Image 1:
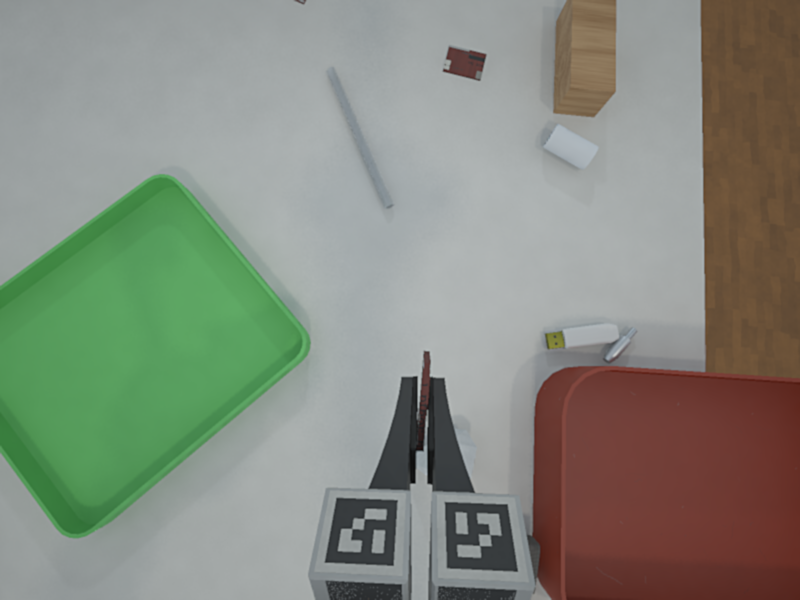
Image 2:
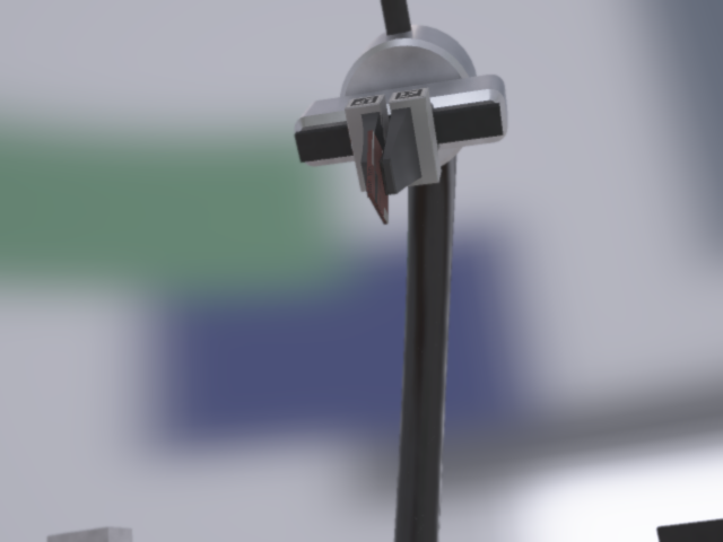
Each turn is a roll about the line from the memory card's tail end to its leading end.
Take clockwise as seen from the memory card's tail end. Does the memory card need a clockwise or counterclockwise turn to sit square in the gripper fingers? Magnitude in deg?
counterclockwise, 4 degrees
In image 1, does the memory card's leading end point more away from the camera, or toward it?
away
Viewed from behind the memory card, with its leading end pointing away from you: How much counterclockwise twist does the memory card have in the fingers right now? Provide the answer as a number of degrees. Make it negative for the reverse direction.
-4
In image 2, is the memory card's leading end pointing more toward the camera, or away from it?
toward
